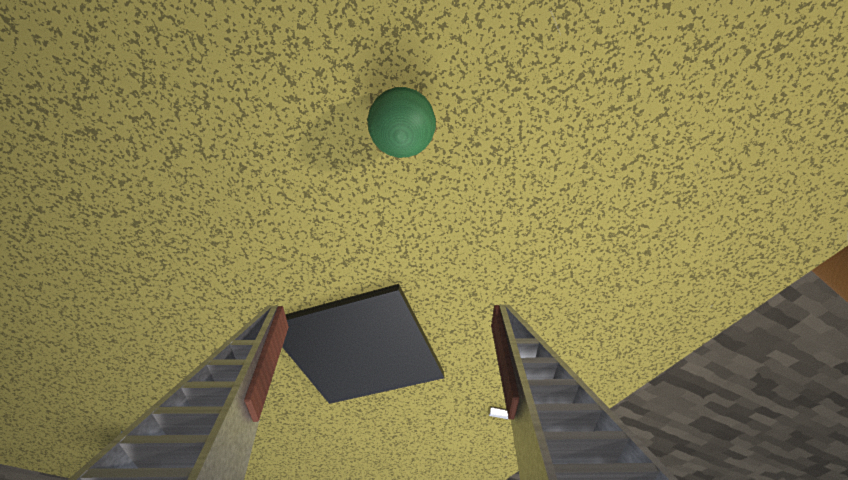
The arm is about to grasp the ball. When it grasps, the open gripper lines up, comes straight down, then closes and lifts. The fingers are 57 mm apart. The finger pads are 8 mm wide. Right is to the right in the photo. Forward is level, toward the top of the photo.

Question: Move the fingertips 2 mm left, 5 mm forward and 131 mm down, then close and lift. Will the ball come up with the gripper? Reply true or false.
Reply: true

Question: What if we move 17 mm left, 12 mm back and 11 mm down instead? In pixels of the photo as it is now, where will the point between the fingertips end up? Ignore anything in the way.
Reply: [338, 317]

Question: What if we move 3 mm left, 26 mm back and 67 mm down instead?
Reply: [393, 244]
